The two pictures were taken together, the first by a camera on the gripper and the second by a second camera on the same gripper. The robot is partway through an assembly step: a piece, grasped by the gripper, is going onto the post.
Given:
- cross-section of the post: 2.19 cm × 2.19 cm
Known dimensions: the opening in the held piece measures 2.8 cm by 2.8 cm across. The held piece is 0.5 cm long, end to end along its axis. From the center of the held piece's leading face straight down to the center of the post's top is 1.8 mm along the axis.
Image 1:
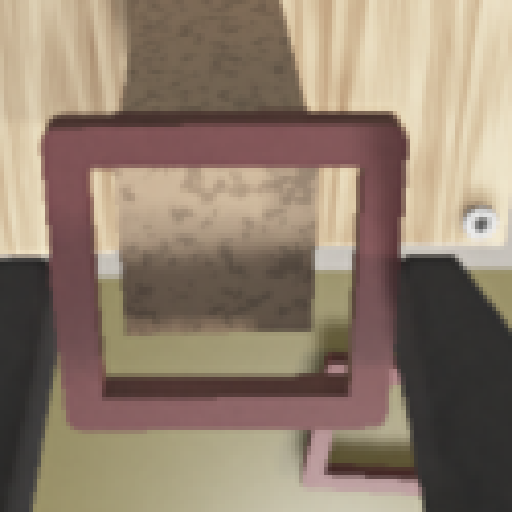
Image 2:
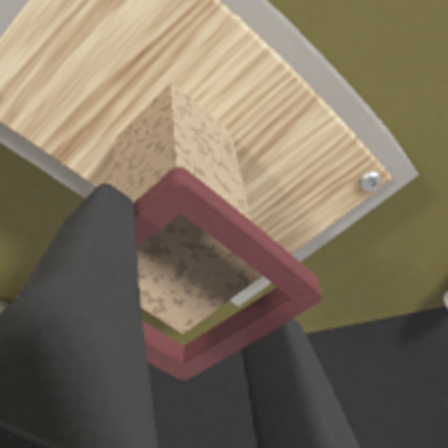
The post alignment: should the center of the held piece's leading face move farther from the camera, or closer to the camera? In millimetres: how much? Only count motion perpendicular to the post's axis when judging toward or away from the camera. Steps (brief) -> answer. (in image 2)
Image 2: leading end at (182, 279), post at (181, 278)
Image 1: leading end at (225, 267), post at (217, 252)
Let g be the gap along the axis, d the offset away from image 2's camera, and s the offset to the right in image 2
s ≈ 0.1 mm
In image 2 it looks 0.3 mm out along the axis: 0.66 g + 0.75 d = 0.3
In image 1 it looks 1.7 mm out along the axis: 0.51 g - 0.61 d + 0.6 s = 1.7
Solving: g = 1.8 mm, d = -1.2 mm
Answer: 1.2 mm farther
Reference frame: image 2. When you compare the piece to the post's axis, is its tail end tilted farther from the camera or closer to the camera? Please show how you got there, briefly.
Leading end at (182, 279)
10 mm back along its center line: (182, 320)
If it were straight, that would be at (184, 318)
The difference has a component of 2.6 px farther from the camera
At about 4.02 px/mm, that's 2.6 / 4.02 = 0.6 mm
Its tail end leans asin(0.6 / 10) = 3° that way, so its leading end points closer to the camera
Answer: farther
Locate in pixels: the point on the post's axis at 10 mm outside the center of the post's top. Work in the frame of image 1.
(220, 302)
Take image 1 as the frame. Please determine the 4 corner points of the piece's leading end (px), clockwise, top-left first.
(44, 112), (403, 109), (381, 404), (71, 407)
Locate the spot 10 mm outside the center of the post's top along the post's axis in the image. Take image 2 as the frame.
(183, 315)
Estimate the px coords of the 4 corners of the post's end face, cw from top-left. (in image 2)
(100, 281), (179, 211), (262, 275), (183, 333)
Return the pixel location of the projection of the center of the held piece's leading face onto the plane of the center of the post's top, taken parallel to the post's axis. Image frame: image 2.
(182, 273)
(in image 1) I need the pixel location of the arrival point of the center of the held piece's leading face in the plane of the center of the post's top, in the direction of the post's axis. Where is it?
(224, 259)
